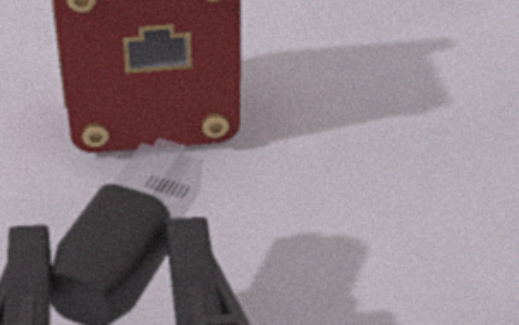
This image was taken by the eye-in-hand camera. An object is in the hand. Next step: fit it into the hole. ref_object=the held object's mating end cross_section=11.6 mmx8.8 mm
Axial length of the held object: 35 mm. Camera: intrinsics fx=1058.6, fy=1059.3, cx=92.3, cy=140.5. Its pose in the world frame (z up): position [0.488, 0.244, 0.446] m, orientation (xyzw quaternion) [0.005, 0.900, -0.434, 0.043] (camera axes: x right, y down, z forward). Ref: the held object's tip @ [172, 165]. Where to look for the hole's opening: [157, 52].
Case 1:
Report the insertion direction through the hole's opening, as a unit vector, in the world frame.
[0.05, -1.00, 0.00]
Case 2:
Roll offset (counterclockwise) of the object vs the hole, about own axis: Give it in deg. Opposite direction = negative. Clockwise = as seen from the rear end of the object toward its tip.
-2.1
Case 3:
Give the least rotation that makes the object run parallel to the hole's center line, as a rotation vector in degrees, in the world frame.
[0, 0, 29]
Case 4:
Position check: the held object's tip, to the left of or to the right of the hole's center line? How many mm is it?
0 mm
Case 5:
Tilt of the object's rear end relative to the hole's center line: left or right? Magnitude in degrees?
Left, 28.8 deg
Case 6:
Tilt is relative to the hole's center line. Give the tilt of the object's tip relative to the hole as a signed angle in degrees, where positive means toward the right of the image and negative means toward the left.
+28.8°
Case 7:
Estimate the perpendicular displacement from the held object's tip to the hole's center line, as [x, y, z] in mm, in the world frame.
[0.1, 0.0, 0.0]
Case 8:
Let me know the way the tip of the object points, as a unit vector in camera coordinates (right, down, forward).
[0.46, -0.58, 0.67]
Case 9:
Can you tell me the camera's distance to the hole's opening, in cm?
21.6 cm
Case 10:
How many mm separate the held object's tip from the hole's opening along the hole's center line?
36 mm
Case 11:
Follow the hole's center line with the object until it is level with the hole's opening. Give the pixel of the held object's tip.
[158, 52]
